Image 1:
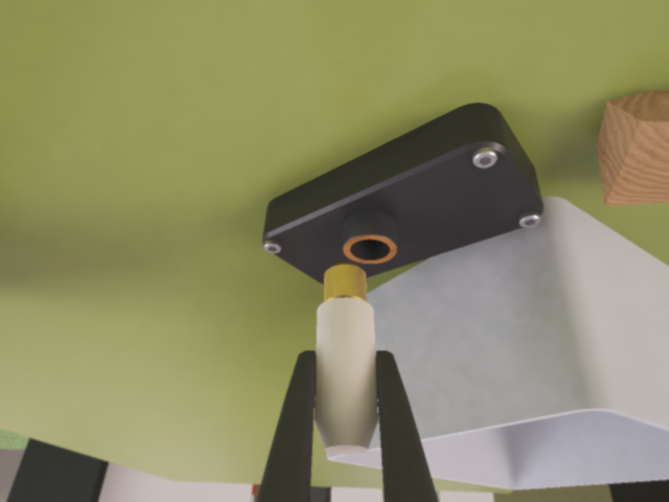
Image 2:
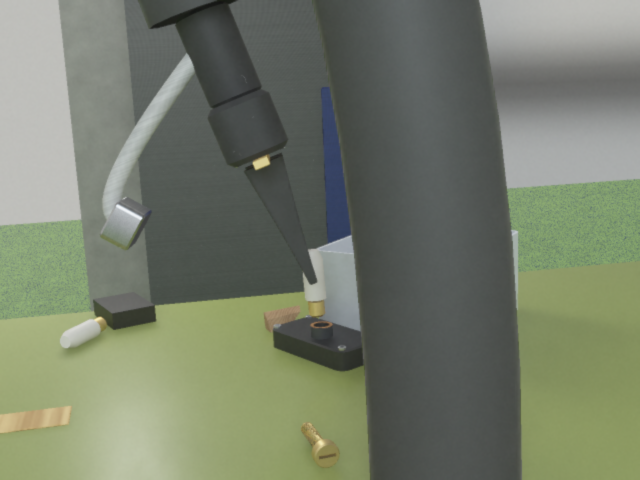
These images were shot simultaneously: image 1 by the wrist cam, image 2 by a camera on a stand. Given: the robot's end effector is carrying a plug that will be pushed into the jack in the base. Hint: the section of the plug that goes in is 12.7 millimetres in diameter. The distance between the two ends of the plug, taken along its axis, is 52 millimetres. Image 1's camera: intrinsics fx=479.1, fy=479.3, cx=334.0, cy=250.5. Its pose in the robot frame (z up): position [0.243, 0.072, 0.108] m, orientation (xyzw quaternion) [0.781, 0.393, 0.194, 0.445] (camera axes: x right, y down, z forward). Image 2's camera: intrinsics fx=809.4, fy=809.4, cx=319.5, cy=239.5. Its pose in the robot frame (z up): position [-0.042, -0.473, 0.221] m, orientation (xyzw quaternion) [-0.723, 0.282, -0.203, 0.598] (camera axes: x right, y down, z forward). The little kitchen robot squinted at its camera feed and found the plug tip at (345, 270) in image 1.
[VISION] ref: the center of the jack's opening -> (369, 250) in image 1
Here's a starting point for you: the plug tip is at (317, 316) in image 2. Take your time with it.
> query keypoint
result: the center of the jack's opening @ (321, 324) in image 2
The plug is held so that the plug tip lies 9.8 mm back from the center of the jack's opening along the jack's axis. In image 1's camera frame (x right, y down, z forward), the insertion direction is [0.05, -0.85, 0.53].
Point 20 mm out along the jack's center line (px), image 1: (369, 306)
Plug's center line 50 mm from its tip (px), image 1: (346, 441)
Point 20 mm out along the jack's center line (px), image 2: (320, 300)
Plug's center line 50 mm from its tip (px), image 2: (311, 253)
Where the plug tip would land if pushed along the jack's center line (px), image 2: (318, 328)
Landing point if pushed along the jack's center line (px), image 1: (346, 244)

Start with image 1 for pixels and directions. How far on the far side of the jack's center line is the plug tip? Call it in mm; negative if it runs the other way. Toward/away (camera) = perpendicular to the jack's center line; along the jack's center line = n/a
-3.3

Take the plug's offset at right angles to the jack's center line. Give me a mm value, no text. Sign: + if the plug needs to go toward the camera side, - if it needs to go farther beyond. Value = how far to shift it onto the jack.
-3.3

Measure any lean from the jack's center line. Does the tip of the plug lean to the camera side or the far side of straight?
It leans to the far side, by 3°.

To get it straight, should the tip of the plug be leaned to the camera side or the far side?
Lean it 3° to the camera side.

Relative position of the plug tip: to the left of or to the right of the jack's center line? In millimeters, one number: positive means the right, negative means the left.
-7.7

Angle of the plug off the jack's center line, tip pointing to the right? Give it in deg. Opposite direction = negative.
-2

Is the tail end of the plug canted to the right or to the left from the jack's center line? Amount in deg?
Right, 2 deg

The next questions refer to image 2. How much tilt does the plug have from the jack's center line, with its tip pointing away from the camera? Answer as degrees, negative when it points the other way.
-2

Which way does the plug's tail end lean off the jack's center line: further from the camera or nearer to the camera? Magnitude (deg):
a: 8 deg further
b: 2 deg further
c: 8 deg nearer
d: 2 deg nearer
b
